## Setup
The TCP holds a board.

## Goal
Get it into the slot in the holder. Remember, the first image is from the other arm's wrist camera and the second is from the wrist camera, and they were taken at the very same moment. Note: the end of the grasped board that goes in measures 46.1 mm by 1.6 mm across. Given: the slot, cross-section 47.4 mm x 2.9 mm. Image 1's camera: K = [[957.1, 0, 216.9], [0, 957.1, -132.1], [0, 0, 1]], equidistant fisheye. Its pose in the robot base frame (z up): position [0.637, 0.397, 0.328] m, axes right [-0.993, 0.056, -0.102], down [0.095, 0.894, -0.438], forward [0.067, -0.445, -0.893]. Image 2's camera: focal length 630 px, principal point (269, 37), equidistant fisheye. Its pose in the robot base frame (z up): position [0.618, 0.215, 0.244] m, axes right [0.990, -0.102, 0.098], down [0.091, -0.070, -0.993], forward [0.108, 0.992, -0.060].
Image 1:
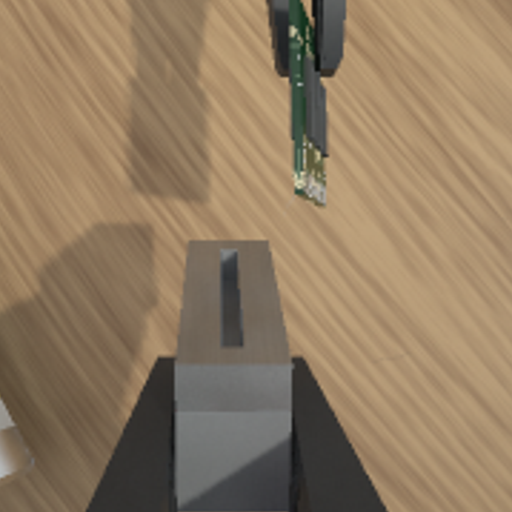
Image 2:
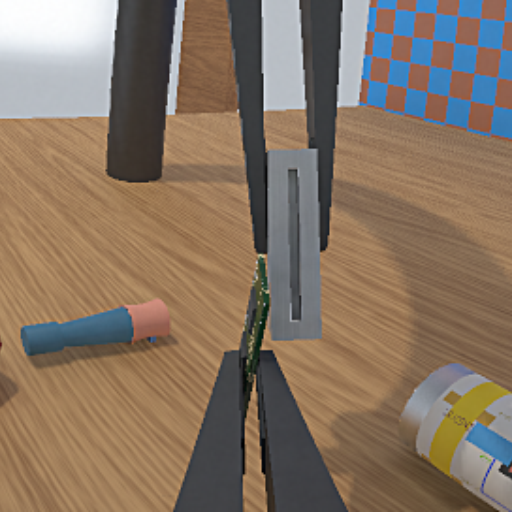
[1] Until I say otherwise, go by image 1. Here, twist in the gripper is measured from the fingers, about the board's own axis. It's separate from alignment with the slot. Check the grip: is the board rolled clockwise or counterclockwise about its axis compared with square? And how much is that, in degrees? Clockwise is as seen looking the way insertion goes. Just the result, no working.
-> clockwise, 11°
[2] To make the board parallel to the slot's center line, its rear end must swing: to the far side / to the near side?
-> near side
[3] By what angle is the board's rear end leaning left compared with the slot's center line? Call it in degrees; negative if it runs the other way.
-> 1
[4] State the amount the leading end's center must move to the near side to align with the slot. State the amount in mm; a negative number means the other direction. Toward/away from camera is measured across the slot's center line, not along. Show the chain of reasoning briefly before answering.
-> Leading end at (312, 201), slot at (230, 291)
Gap along the axis ≈ 9.4 mm
Pushed straight in, it lands at (311, 250)
Its miss has a component of 41.8 px to the far side
Scale that way ≈ 1.76 px/mm
Offset = 41.8 / 1.76 = 23.8 mm
Answer: 23.8
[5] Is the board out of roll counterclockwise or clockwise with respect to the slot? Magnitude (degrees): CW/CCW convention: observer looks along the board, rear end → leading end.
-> clockwise, 11°
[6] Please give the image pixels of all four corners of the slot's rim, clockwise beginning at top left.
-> (220, 250), (236, 249), (243, 347), (222, 347)
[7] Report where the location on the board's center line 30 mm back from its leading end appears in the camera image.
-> (307, 43)
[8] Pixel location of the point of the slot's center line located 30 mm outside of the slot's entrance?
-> (231, 110)
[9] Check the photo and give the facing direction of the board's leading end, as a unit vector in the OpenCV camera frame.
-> [0.01, 0.92, -0.39]
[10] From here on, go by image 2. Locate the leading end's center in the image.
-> (246, 324)
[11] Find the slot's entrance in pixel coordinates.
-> (294, 245)
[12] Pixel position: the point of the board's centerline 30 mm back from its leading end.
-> (249, 377)
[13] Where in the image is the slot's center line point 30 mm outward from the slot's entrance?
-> (304, 250)
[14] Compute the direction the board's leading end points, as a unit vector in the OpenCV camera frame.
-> [-0.05, -0.01, 1.00]
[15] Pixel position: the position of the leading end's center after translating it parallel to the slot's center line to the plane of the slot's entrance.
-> (246, 319)
